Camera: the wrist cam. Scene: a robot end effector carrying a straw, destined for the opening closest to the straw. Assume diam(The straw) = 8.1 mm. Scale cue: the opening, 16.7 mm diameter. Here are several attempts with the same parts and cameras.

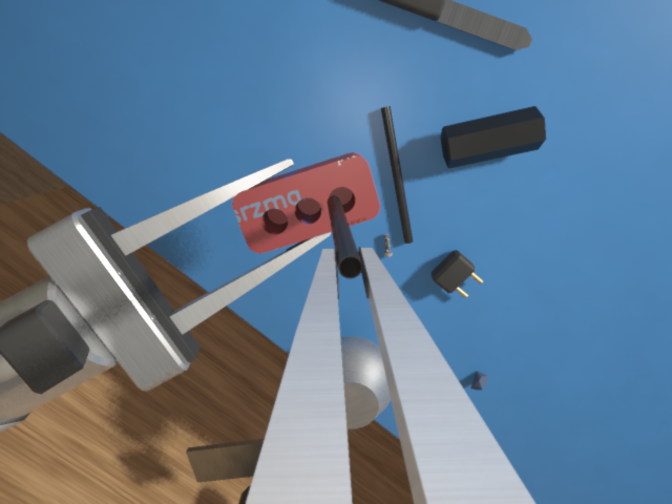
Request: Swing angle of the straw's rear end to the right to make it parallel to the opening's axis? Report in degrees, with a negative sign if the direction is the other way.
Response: -1
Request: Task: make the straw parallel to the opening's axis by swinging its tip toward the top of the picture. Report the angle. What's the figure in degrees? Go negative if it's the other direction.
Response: 0
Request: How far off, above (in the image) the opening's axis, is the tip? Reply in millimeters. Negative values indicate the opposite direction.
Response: 0.1
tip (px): [333, 202]
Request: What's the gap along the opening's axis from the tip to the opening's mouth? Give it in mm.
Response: Can't tell exactly when looking along the axis: about 0 to 22 mm. A side view would settle it.

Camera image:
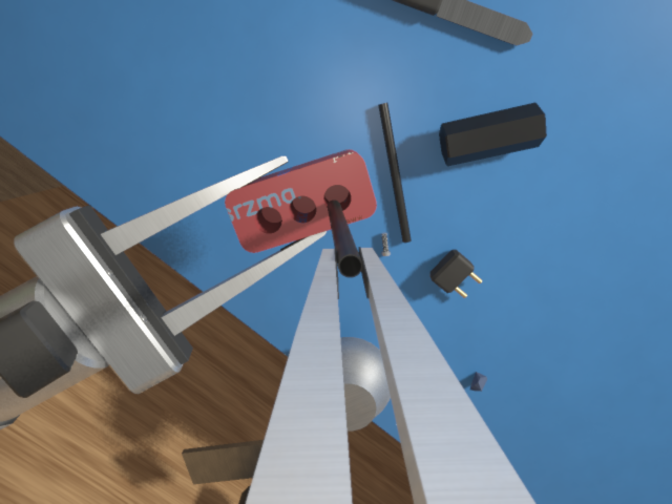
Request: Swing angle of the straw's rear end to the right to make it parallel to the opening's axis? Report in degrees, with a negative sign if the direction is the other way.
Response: -1
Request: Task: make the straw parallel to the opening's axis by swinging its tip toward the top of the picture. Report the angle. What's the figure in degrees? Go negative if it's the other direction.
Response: 1
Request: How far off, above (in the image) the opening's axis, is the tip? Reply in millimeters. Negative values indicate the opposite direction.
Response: -4.7
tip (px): [333, 206]
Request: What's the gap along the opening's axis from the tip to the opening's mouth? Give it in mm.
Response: Can't tell exactly when looking along the axis: about 0 to 16 mm. A side view would settle it.

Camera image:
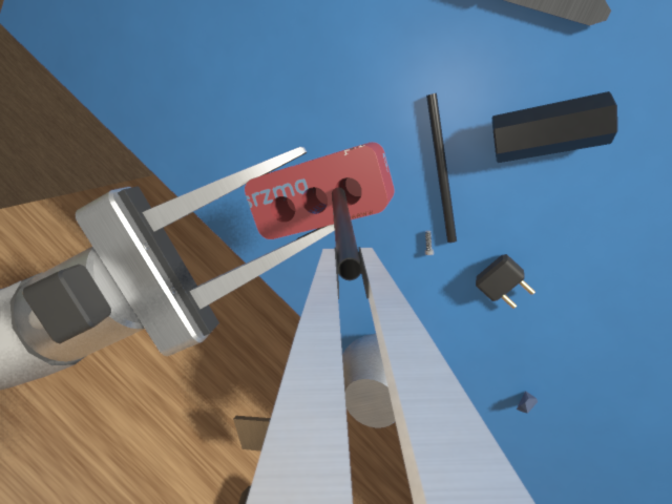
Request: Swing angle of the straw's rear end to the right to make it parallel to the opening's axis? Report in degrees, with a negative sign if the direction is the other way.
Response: -16
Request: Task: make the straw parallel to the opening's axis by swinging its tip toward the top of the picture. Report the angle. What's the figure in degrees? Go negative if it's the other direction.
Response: -2
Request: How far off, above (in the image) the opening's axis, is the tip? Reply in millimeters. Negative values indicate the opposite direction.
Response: -1.5
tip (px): [338, 194]
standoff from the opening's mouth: 1.3 mm

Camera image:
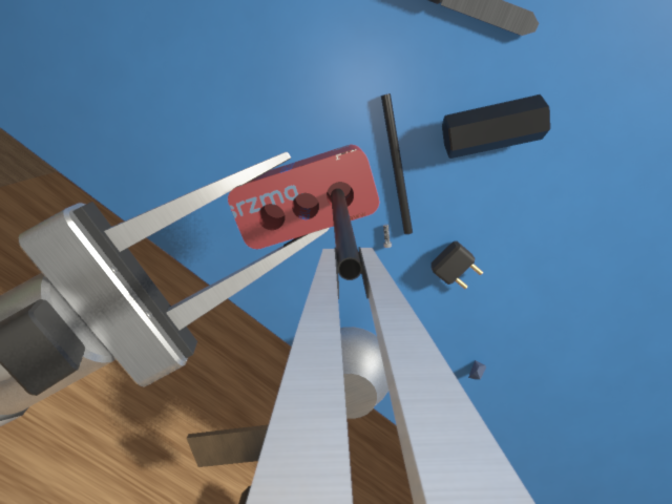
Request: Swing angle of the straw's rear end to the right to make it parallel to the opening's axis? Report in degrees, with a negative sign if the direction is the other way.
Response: 0
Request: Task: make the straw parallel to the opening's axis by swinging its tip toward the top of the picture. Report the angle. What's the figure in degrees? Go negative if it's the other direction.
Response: 0
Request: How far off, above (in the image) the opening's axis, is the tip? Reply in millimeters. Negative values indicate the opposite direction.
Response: 0.6
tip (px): [337, 195]
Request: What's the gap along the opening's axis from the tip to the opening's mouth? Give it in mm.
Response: Can't tell exactly when looking along the axis: about 0 to 17 mm. A side view would settle it.
